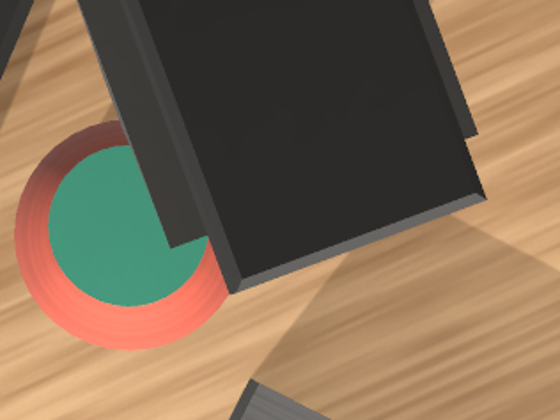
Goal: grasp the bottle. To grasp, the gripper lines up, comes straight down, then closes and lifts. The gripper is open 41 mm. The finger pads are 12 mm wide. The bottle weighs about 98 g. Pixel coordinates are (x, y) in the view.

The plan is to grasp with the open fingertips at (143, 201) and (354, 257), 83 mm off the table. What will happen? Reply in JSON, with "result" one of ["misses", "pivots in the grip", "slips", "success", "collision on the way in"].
{"result": "collision on the way in"}
